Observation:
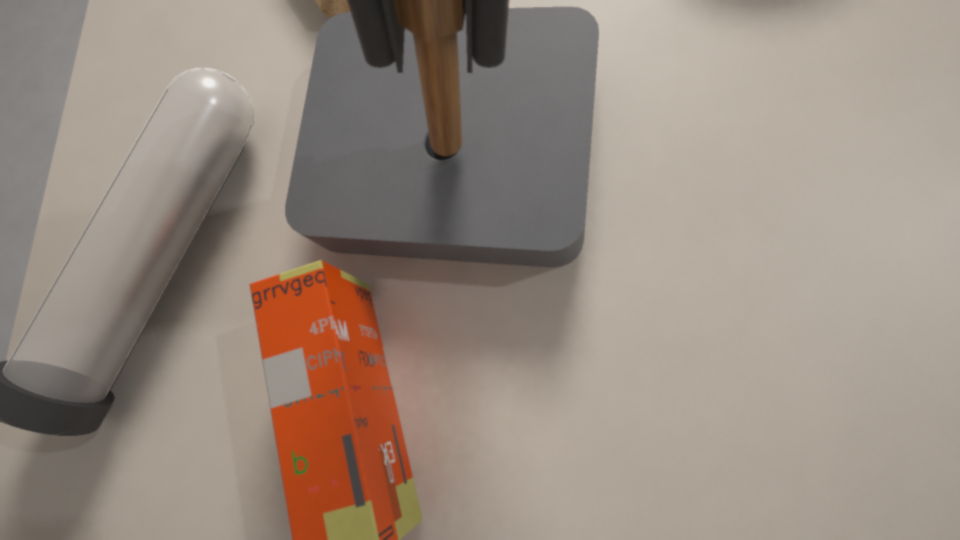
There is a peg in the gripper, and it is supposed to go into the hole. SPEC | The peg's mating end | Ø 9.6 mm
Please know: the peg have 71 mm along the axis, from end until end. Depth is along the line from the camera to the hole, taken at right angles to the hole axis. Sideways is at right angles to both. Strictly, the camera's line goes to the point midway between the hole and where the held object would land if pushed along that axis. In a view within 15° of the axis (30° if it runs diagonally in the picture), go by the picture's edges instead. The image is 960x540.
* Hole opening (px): (442, 142)
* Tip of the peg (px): (446, 141)
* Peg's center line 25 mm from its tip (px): (440, 89)
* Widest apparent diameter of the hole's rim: 38 px
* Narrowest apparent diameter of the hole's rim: 34 px
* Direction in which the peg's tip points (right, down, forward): [0.00, 0.28, 0.96]
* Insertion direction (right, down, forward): [0.18, 0.21, 0.96]
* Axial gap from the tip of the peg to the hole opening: 5 mm
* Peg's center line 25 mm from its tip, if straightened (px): (423, 96)
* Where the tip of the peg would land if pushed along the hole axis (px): (449, 148)
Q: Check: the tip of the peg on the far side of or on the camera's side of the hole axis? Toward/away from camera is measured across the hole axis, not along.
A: Camera's side
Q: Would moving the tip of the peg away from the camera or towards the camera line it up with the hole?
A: Away
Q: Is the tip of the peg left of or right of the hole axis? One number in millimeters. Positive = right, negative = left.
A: 1
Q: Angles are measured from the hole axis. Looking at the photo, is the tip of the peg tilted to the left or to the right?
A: To the left.
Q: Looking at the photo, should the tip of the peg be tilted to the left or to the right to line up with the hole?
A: To the right.
